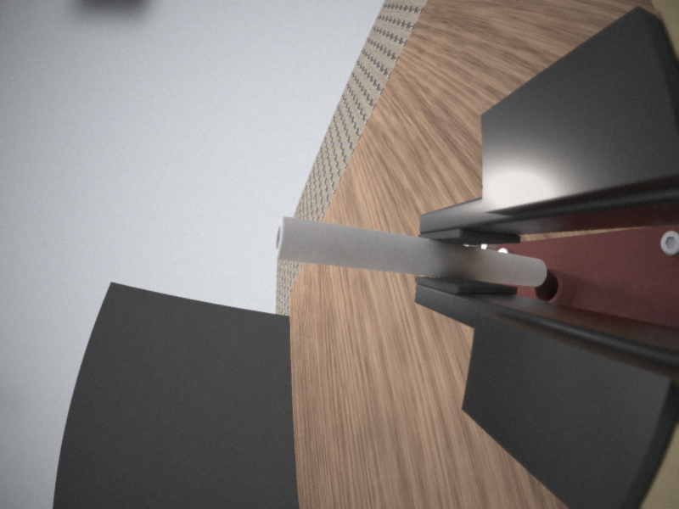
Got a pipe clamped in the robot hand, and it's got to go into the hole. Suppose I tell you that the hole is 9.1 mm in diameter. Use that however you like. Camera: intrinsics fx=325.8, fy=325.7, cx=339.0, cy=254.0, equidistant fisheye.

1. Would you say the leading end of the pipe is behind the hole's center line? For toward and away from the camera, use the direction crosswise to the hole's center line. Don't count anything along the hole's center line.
yes
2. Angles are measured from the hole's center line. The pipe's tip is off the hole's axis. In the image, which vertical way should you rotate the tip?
Down
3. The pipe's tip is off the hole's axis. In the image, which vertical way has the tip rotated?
Up
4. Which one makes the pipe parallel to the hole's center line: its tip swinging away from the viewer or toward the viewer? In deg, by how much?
0°
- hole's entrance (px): (546,286)
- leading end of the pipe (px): (535,272)
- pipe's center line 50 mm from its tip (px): (402,254)
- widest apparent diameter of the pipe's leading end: 28 px
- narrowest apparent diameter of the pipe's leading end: 21 px
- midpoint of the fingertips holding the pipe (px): (442,260)
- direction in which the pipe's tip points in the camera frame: [0.94, 0.12, 0.32]
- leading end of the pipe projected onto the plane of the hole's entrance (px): (539,273)
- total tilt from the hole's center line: 5°
